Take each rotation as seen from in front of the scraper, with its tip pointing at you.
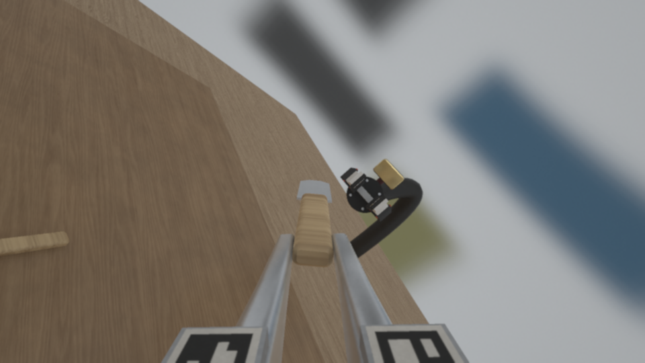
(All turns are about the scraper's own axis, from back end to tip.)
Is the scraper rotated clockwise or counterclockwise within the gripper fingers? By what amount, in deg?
counterclockwise, 6.0 degrees
